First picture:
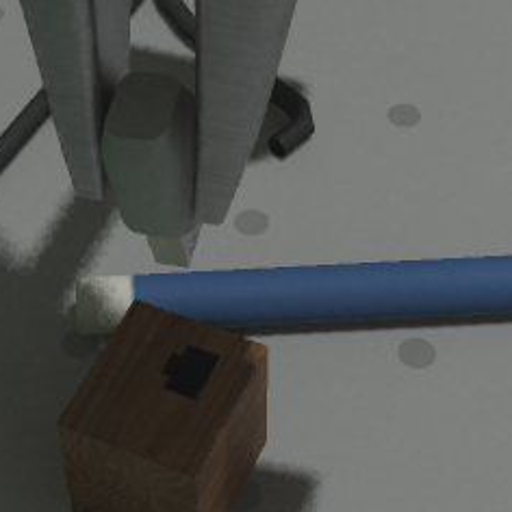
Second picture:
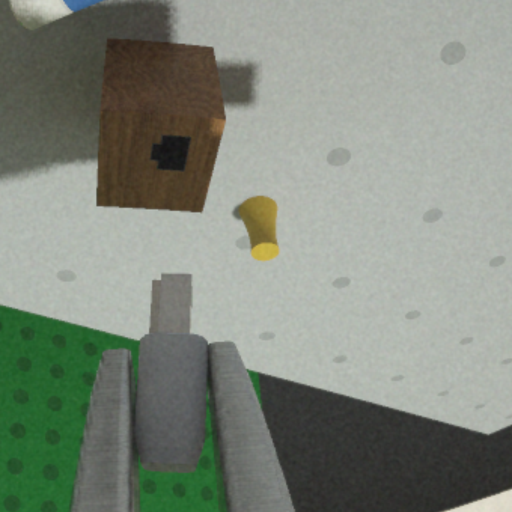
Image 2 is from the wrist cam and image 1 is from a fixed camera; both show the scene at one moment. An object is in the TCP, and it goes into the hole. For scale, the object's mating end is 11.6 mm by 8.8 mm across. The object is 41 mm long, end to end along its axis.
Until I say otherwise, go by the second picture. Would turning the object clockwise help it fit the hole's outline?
Yes.
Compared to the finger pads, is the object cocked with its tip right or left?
Right
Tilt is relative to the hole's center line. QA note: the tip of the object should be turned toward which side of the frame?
Left
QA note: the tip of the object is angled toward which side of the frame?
Right
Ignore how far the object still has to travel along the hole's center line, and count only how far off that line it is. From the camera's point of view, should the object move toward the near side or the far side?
Toward the near side.
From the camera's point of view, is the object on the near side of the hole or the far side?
The far side.
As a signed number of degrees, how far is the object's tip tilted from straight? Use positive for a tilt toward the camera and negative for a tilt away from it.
+9.2°
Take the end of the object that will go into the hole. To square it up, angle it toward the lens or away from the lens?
Away from the lens
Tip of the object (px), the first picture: (180, 240)
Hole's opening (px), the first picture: (191, 372)
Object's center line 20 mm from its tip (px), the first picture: (163, 179)
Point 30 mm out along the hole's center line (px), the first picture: (187, 283)
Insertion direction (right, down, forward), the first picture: [0.05, 0.64, 0.77]
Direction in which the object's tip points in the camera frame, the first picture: [0.16, 0.52, 0.84]
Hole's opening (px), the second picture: (173, 153)
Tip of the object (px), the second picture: (177, 284)
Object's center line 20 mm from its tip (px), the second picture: (173, 368)
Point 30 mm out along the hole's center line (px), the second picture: (177, 235)
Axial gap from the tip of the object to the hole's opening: 44 mm
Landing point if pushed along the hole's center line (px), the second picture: (171, 156)
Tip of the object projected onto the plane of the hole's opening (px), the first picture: (187, 374)
